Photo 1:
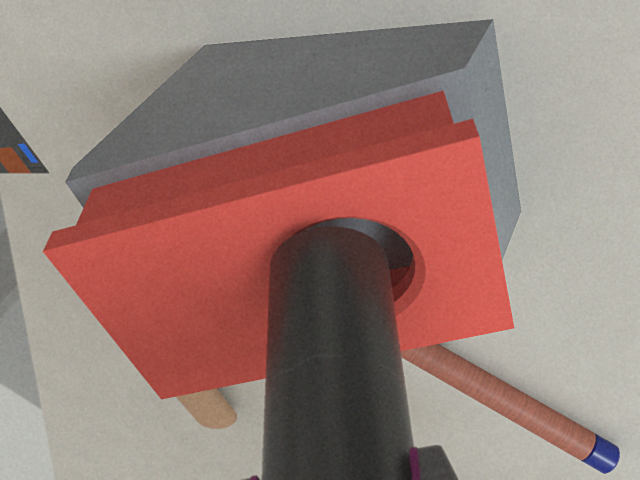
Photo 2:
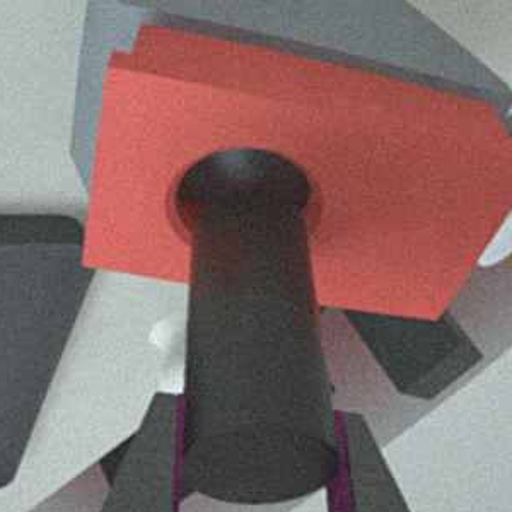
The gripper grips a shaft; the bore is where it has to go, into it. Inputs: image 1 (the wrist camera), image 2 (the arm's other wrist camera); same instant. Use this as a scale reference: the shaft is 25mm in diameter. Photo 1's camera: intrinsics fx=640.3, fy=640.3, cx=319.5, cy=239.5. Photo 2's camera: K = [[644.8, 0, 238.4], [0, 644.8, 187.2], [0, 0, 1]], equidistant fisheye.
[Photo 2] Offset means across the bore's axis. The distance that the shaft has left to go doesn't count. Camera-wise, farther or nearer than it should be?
Farther
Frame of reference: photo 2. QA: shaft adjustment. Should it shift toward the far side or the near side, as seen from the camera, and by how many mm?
Near side, 6 mm
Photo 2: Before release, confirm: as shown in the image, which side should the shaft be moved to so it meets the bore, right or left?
Left
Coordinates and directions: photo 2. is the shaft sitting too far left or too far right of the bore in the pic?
too far right
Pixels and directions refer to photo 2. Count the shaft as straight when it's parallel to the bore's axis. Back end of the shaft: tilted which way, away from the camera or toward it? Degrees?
Toward the camera, 5°
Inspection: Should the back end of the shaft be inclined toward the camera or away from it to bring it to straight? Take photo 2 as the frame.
The back end should be inclined 5° away from the camera.
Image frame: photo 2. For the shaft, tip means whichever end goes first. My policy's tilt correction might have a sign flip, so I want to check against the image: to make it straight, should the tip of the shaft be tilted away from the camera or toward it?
The tip should be tilted toward the camera.
